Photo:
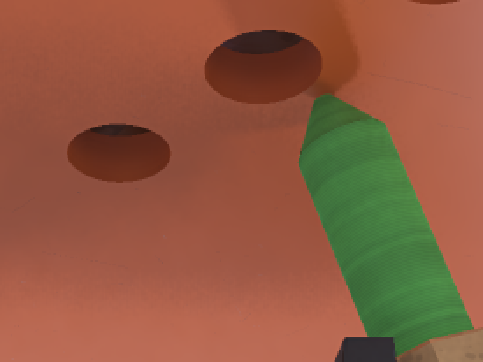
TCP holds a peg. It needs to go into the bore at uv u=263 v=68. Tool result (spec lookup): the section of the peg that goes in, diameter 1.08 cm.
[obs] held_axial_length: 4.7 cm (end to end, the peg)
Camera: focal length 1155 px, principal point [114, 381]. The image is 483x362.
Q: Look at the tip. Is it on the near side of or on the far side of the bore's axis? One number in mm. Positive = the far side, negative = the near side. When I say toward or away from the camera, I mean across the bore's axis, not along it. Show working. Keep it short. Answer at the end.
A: Tip at [322, 99], bore at [263, 68]
Gap along the axis ≈ 0.5 mm
Pushed straight in, it lands at [322, 96]
Its miss has a component of 32.6 px to the far side
Scale that way ≈ 5.29 px/mm
Offset = 32.6 / 5.29 = 6.2 mm
Answer: 6.2

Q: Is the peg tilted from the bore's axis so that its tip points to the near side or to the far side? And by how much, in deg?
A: 8 degrees to the near side

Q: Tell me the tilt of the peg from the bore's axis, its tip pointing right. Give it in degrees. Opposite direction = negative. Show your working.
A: Tip at [322, 99]
30 mm back along its center line: [418, 328]
If it were straight, that would be at [336, 331]
The difference has a component of 84.2 px right
At about 9.4 px/mm, that's 84.2 / 9.4 = 9.0 mm
Its rear end leans asin(9.0 / 30) = 17° that way, so its tip points left
Answer: -17

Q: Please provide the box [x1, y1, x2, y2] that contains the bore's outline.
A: [204, 30, 322, 103]

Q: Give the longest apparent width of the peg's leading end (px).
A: 21

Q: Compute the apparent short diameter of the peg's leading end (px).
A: 9

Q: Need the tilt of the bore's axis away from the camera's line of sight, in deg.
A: 53

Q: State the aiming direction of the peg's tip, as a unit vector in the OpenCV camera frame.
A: [-0.30, -0.91, 0.29]
